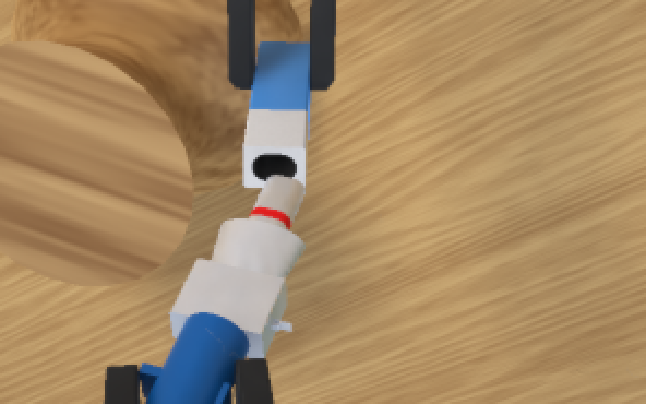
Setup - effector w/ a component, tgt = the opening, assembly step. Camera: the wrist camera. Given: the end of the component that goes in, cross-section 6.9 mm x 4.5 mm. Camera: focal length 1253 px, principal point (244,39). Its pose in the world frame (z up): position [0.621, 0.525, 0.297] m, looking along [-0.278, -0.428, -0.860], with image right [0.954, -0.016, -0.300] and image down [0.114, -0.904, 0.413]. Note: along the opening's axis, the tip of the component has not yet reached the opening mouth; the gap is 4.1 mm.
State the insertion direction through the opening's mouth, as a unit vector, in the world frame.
[-0.23, 0.00, -0.97]
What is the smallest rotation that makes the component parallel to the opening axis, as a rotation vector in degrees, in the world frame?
[-13, 16, 3]
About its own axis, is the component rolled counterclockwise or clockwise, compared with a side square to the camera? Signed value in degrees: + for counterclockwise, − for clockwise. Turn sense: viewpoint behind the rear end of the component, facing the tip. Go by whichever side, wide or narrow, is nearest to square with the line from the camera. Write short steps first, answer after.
Across its tip, its midline runs from (267,181) to (305,190)
Square to the camera, that would run from (267,177) to (304,194)
So it's rolled about 20° counterclockwise
Answer: 20
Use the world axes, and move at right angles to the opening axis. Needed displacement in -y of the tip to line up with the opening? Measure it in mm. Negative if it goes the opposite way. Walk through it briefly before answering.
Move right ≈ -2.3 mm, along [0.97, -0.09, -0.23]
Move away from the camera ≈ -0.8 mm, along [-0.08, -1.00, 0.02]
y: -2.3 × -0.09 + -0.8 × -1.0 = 1.0 mm
Answer: -1.0
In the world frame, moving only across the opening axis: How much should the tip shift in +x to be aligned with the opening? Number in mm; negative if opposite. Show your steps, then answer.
Move right ≈ -2.3 mm, along [0.97, -0.09, -0.23]
Move away from the camera ≈ -0.8 mm, along [-0.08, -1.00, 0.02]
x: -2.3 × 0.97 + -0.8 × -0.08 = -2.2 mm
Answer: -2.2
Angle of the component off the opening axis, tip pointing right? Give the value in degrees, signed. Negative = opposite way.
15
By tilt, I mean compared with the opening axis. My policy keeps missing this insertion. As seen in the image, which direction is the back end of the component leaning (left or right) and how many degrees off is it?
Left, 15 degrees
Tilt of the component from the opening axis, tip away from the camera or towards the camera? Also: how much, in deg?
15 deg towards
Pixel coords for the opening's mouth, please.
(274,167)
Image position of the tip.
(286,186)
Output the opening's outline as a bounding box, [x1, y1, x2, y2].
[251, 154, 296, 181]
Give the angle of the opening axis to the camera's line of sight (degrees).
31
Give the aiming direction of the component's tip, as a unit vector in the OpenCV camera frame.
[0.34, -0.60, 0.73]
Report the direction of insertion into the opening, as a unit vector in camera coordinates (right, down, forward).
[0.08, -0.43, 0.90]
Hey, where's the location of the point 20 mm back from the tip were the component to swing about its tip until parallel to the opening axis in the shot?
(280,256)
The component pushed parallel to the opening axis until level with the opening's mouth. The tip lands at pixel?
(287,173)
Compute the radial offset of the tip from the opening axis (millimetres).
2.4
